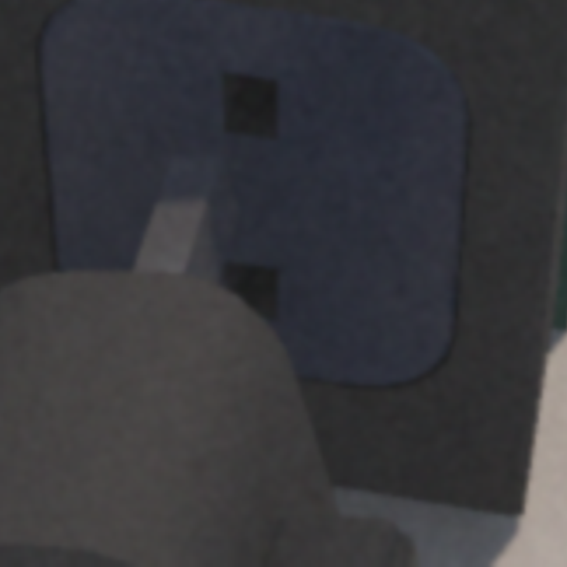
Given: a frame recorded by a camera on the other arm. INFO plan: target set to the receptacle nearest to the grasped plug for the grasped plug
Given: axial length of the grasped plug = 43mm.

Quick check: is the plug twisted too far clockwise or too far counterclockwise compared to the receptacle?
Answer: counterclockwise
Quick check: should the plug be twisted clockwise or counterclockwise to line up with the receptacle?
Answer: clockwise
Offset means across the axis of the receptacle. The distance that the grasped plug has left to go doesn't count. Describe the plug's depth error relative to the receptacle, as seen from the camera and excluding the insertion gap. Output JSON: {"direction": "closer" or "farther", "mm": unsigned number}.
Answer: {"direction": "farther", "mm": 4.6}
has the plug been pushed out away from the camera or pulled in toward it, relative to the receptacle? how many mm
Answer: pushed out away from the camera, 4.6 mm
